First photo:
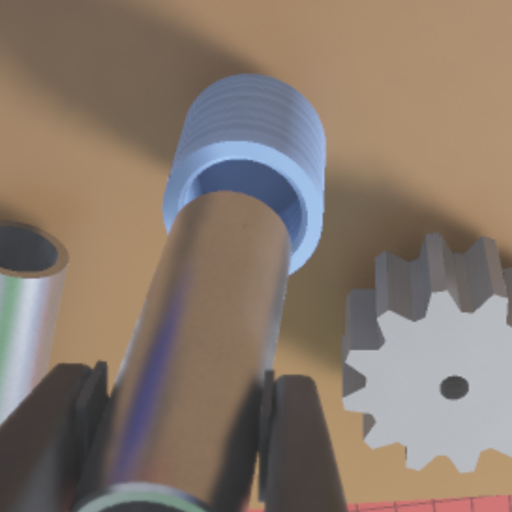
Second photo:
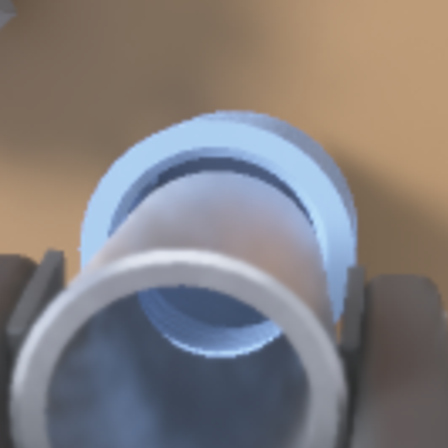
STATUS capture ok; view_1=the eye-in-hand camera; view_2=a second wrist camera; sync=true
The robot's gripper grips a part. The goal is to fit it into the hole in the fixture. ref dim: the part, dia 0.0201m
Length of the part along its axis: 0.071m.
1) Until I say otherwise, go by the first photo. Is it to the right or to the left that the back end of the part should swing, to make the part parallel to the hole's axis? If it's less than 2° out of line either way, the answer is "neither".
right
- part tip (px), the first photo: (231, 247)
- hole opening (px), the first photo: (243, 216)
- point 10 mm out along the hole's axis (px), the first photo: (238, 244)
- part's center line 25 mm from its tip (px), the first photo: (209, 330)
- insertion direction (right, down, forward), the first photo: [-0.05, -0.63, 0.77]
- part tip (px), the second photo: (219, 275)
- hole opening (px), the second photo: (218, 256)
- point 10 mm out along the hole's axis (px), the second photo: (210, 267)
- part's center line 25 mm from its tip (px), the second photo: (210, 310)
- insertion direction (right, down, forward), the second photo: [-0.13, -0.18, 0.97]
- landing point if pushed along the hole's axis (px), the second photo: (229, 261)
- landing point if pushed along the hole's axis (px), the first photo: (236, 213)

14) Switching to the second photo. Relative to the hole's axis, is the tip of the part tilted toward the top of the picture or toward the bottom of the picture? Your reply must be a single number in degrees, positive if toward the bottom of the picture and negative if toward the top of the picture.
0

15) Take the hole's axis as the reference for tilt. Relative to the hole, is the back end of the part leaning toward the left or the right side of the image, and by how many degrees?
Toward the right side, 2 degrees

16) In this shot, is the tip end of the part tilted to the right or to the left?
It's tilted to the left.
